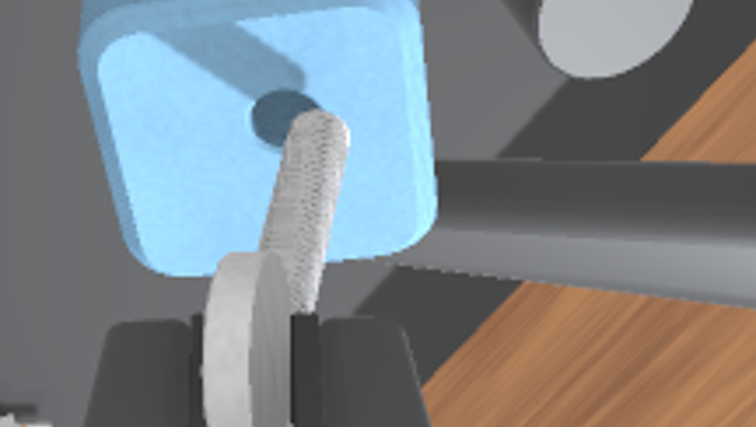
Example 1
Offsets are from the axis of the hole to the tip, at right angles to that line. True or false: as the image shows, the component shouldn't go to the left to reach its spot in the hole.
False

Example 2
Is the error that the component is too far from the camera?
No

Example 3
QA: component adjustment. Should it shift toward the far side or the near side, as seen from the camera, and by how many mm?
Far side, 0.7 mm

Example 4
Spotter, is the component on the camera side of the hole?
Yes

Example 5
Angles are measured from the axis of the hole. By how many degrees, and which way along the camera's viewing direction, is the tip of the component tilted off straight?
3.0° away from the camera

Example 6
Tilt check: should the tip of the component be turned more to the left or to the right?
left

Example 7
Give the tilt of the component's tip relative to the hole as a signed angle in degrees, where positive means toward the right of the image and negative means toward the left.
+9.8°

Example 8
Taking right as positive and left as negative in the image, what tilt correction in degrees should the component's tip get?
-9.8°
